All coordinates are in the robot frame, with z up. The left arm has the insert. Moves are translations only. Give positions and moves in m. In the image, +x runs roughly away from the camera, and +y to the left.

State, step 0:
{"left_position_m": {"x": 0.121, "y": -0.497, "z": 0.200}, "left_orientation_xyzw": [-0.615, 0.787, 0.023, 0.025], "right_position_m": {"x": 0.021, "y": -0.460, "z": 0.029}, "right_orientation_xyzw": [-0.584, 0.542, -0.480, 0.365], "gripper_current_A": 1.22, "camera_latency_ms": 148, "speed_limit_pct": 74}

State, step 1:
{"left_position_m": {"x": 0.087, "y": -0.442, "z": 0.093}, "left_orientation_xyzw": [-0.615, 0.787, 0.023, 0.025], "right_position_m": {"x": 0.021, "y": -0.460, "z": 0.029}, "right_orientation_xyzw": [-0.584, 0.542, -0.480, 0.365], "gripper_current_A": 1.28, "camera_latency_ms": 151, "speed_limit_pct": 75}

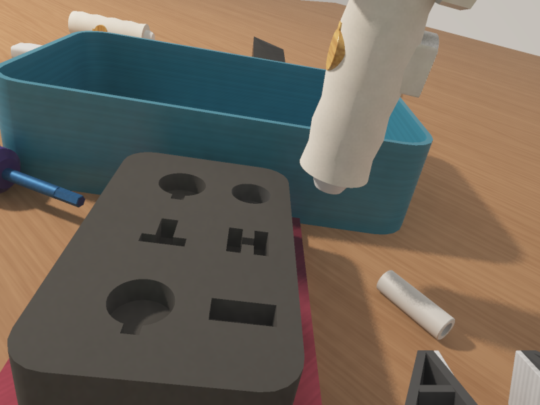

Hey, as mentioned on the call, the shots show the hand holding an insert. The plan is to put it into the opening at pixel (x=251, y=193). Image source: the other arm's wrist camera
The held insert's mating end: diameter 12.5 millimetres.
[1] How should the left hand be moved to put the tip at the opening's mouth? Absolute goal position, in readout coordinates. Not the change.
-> {"x": 0.087, "y": -0.418, "z": 0.087}
